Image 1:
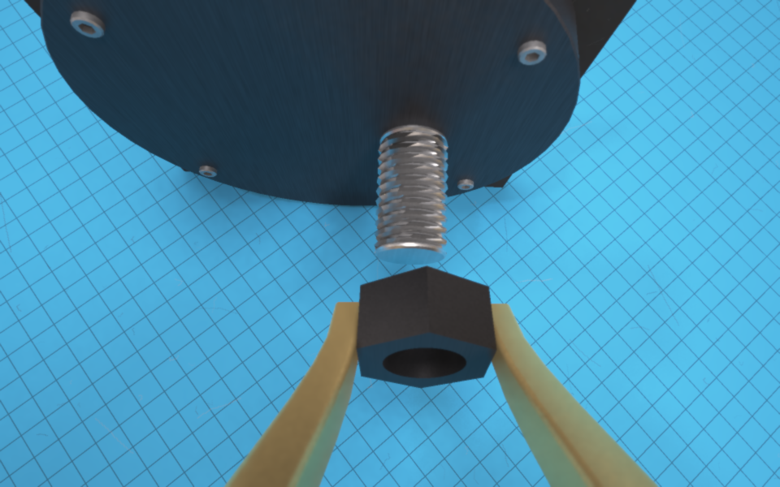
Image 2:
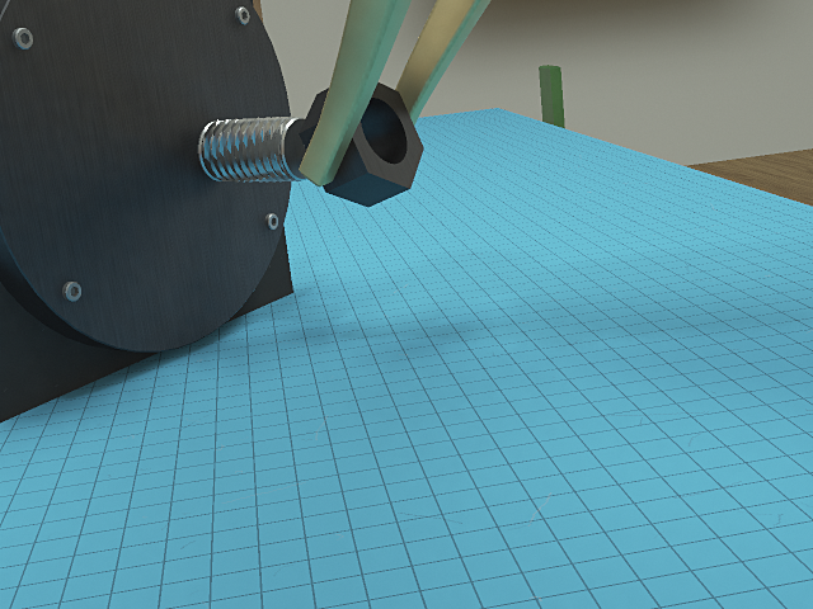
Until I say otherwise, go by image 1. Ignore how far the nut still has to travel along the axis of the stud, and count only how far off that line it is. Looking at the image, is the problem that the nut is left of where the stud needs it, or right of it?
It's right of it.

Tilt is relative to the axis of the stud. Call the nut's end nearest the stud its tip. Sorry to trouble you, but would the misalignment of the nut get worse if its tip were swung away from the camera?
Yes

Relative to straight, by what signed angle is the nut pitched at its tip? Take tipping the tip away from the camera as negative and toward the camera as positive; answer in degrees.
-20°

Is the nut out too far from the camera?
Yes

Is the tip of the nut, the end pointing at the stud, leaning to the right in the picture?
No

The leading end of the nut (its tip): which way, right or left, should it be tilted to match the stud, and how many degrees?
Right, 2°

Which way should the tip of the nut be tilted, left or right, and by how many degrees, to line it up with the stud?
Right, 2 degrees
